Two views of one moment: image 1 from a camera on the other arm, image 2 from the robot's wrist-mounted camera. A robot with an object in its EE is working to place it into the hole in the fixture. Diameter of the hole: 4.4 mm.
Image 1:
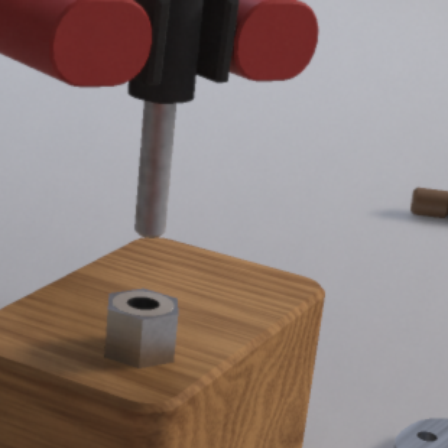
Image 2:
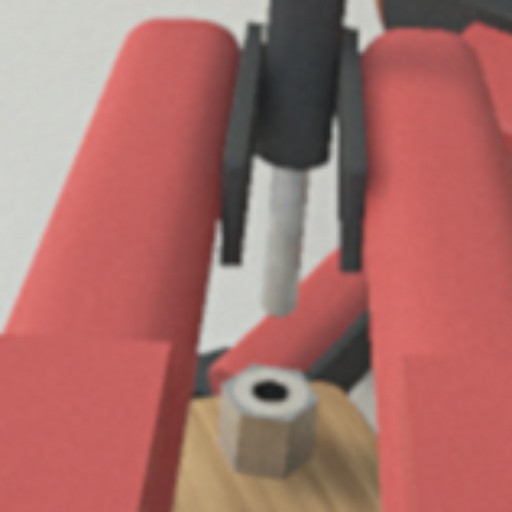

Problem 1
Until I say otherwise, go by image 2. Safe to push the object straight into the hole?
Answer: Yes. It's lined up and straight, so push it straight in.
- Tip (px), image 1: [149, 234]
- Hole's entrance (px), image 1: [143, 303]
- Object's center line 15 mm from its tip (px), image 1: [158, 119]
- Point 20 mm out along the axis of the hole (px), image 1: [155, 156]
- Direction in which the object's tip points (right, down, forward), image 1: [-0.09, 0.89, 0.45]
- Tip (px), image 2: [277, 310]
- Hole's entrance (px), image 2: [270, 392]
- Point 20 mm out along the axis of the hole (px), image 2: [287, 221]
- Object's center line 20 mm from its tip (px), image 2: [294, 136]
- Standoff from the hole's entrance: 9.7 mm
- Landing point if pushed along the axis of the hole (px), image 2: [269, 391]
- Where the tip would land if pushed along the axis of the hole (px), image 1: [144, 303]

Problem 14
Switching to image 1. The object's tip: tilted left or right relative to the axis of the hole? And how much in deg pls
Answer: 0°
